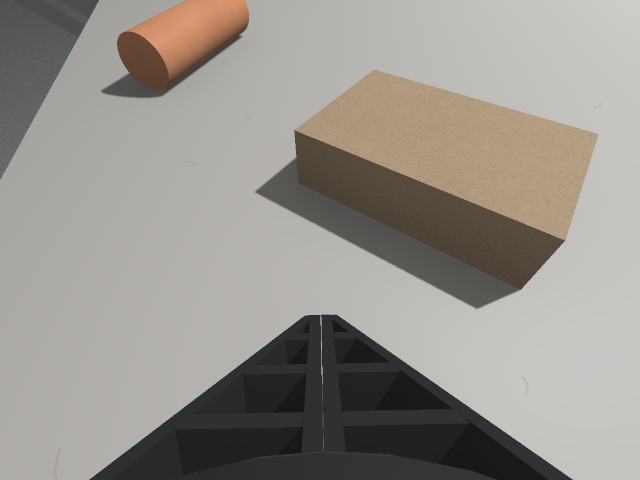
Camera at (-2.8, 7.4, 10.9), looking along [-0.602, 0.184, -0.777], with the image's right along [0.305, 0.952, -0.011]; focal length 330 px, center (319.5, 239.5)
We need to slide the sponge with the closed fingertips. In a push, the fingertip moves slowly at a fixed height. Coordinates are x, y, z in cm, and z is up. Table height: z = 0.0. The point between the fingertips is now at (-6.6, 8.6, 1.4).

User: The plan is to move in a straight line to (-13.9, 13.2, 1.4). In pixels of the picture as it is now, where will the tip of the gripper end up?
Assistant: (368, 162)

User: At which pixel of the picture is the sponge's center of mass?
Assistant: (434, 160)

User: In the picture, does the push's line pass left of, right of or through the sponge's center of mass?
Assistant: Left of it

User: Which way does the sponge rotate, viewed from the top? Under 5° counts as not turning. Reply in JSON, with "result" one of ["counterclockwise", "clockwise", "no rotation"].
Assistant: {"result": "clockwise"}

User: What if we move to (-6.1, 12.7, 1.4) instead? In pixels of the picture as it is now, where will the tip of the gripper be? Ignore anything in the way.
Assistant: (450, 315)

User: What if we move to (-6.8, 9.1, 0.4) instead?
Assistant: (333, 339)
